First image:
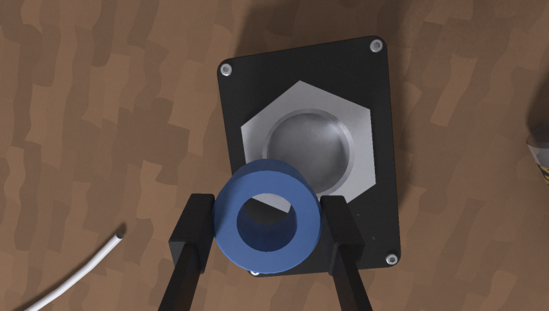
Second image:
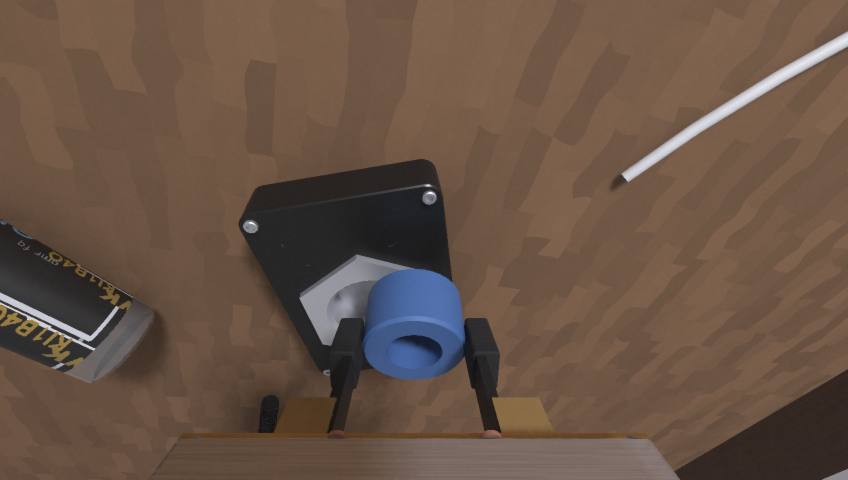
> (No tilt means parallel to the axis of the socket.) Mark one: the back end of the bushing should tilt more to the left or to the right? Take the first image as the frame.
left
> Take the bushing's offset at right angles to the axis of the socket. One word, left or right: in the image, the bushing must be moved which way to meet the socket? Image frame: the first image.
right
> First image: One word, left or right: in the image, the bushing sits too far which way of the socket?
left
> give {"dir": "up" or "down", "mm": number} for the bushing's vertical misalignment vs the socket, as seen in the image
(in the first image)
{"dir": "down", "mm": 20.2}
